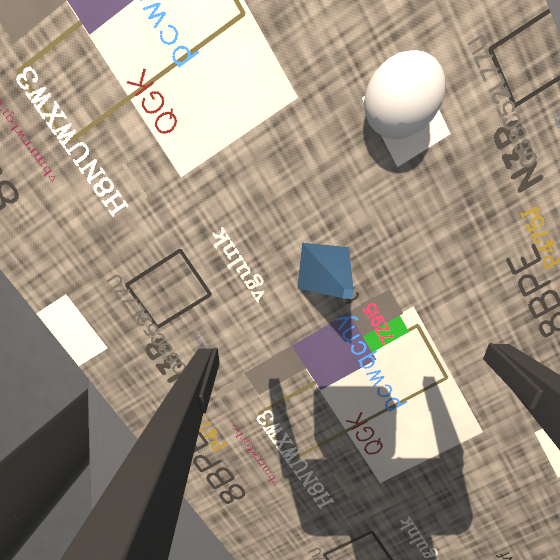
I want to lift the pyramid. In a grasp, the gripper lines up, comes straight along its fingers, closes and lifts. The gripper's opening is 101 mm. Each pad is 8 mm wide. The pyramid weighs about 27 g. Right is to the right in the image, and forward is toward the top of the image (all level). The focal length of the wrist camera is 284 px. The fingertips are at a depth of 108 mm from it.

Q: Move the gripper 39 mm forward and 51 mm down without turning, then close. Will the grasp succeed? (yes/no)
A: no
